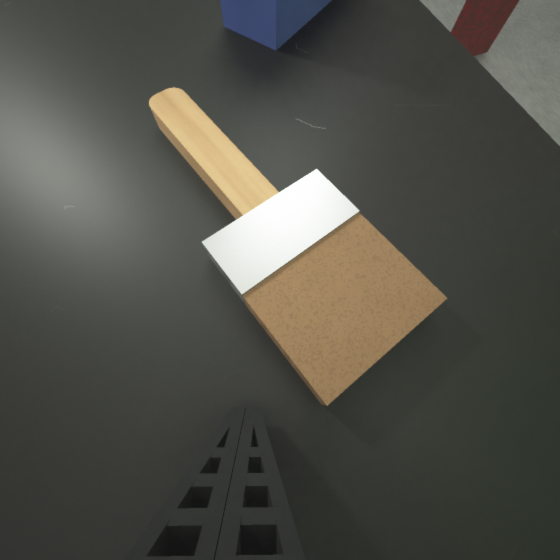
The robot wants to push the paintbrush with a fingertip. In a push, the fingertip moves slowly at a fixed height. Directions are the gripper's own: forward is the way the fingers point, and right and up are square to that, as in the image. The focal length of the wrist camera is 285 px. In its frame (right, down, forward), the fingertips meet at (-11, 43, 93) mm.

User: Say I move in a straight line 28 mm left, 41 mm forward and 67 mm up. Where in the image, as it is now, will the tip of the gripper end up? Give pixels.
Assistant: (186, 209)

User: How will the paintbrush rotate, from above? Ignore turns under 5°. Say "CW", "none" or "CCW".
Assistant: none
